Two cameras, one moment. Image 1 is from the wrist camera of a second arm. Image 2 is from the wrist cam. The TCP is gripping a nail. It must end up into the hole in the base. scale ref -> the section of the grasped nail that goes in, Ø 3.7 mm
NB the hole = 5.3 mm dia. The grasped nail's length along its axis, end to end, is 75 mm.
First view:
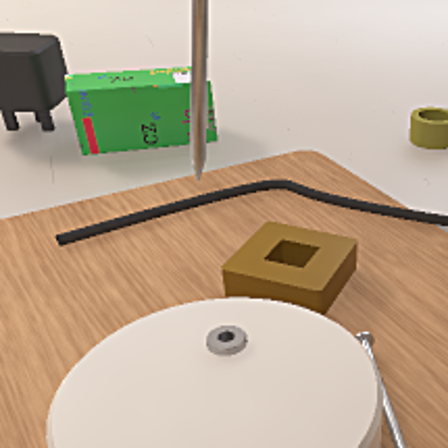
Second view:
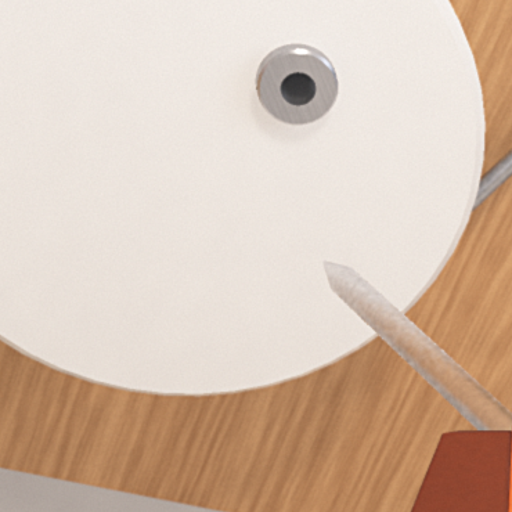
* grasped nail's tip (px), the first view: [198, 180]
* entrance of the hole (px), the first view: [226, 336]
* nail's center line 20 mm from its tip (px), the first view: [199, 94]
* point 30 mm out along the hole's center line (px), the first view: [213, 250]
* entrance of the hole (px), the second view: [298, 89]
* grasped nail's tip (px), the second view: [324, 262]
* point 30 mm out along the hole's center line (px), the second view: [321, 182]
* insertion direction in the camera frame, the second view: [-0.25, -0.60, 0.76]
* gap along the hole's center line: 50.9 mm
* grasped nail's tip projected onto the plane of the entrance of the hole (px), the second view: [284, 90]
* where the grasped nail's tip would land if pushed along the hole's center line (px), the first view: [222, 340]
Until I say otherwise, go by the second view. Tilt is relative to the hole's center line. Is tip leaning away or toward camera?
away
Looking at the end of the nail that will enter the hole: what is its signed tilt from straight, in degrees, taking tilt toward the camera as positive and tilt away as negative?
-2°
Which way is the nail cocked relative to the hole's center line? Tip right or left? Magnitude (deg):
left, 18 degrees
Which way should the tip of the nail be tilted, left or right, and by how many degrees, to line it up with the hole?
Right, 18 degrees
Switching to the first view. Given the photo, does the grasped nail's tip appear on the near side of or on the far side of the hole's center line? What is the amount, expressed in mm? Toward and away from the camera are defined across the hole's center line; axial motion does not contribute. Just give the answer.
near side, 1.5 mm
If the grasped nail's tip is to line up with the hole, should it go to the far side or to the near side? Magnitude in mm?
far side, 1.5 mm
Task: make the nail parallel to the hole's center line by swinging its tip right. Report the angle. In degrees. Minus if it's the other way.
+9
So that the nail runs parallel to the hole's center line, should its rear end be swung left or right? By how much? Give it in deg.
left, 9 degrees
